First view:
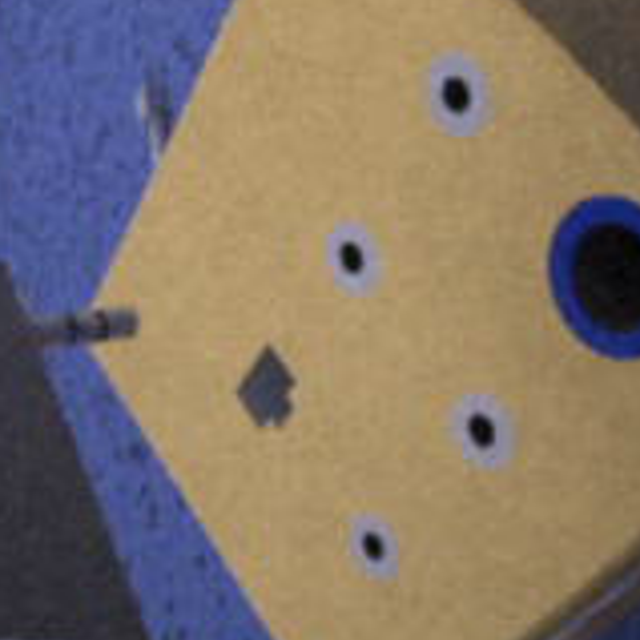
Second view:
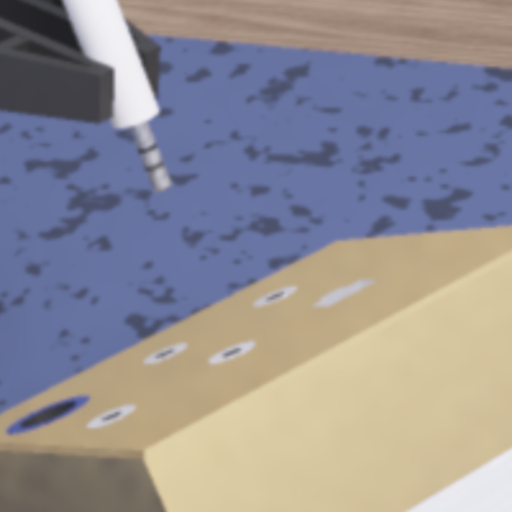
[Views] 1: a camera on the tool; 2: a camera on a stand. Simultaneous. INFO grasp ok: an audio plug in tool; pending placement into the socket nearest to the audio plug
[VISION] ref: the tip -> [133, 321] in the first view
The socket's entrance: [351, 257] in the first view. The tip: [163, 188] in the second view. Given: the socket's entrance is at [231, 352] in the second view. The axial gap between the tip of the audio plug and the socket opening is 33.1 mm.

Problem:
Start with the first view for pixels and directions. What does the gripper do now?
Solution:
Tilt the audio plug's tail end 8° toward the bottom of the picture, pivoting on its tip. Then guide it straight in.
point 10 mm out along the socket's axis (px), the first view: [292, 275]
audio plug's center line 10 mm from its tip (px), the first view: [50, 331]
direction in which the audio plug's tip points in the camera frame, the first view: [0.90, -0.08, 0.44]
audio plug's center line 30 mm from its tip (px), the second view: [103, 35]
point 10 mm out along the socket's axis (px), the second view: [211, 303]
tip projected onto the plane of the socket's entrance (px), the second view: [231, 352]
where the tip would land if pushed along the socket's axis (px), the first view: [351, 257]
